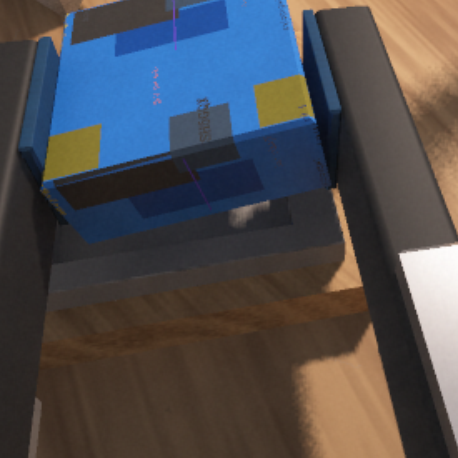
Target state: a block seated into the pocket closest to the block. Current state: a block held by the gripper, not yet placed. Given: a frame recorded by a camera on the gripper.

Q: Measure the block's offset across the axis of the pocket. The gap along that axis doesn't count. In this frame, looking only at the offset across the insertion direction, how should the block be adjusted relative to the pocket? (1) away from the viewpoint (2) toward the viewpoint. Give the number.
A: 1

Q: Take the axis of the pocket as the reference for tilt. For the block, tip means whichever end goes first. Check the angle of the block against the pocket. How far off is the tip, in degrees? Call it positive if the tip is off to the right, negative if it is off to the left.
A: +8°

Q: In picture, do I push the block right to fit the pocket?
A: No
